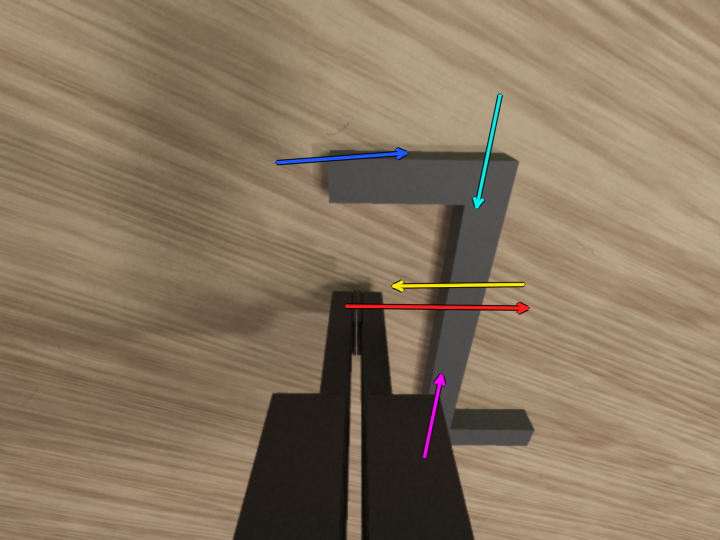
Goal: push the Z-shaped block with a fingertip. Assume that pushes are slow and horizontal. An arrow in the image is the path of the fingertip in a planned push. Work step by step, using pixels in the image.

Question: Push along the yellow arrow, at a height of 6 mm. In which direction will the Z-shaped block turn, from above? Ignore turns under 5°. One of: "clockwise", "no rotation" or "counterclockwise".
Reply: Center of mass: [452, 332]
Path: [523, 284] to [394, 286]
Looking along the push, its line passes 25 mm right of the center of mass.
Pushing on the right turns it counterclockwise.
Answer: counterclockwise
